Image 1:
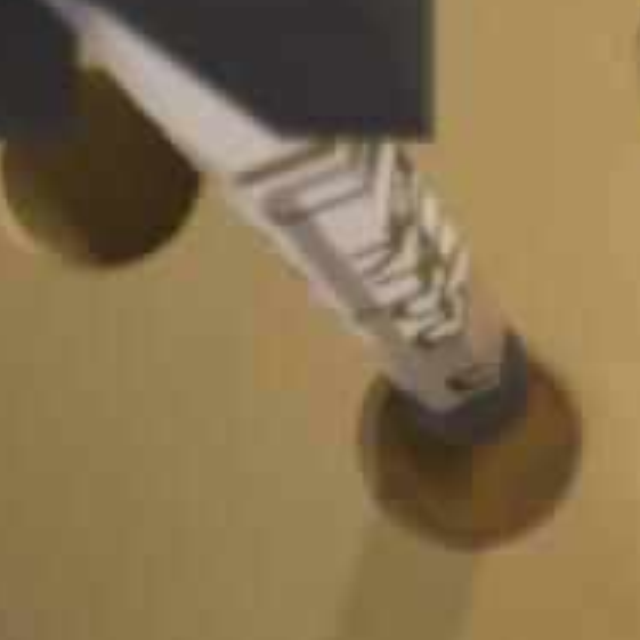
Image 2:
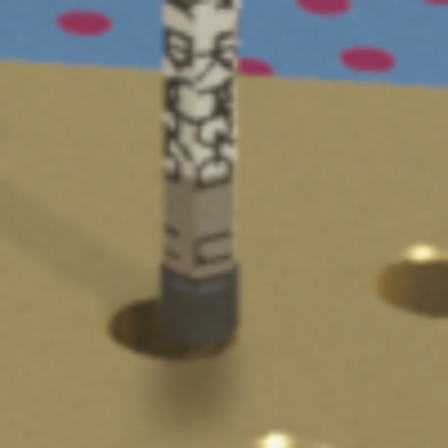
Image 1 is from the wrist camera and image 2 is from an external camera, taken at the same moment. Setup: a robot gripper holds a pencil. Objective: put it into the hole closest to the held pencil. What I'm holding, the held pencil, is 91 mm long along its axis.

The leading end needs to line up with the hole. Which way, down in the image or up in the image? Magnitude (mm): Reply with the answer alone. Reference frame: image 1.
3.6 mm down

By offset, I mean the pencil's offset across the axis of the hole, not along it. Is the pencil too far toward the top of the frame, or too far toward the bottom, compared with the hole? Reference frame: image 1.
Too far toward the top
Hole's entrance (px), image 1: (470, 437)
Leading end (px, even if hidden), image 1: (470, 383)
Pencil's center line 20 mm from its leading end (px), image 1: (405, 295)
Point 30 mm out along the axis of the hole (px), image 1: (290, 308)
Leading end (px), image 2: (199, 329)
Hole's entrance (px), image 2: (172, 322)
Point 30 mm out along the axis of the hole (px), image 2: (191, 78)
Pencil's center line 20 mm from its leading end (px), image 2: (200, 177)
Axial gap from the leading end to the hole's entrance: 0.6 mm
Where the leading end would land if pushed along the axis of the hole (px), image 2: (199, 334)
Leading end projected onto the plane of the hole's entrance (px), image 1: (473, 385)
